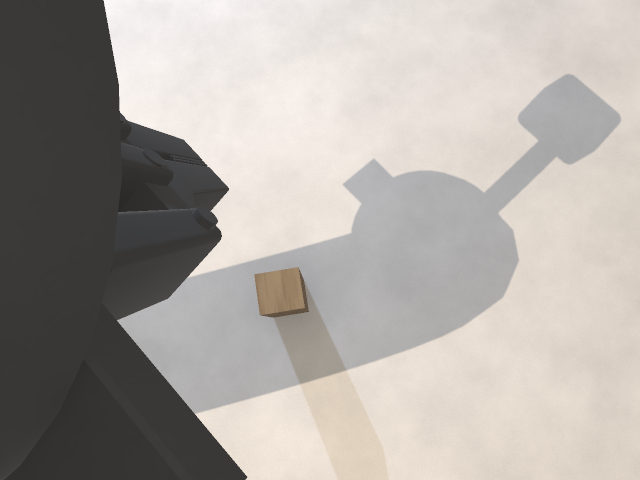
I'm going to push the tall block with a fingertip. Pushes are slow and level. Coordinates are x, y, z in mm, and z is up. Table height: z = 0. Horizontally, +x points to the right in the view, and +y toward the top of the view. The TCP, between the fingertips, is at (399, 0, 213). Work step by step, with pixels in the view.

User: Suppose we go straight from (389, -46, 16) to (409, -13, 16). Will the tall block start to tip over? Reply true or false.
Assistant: Center of mass: (284, 295)
Path: (256, 344) to (287, 293)
The push is 16 mm up, and the edge of the base is 17 mm past the center of mass.
Tipping takes table friction over about 1.1, and most tables have less.
Answer: false
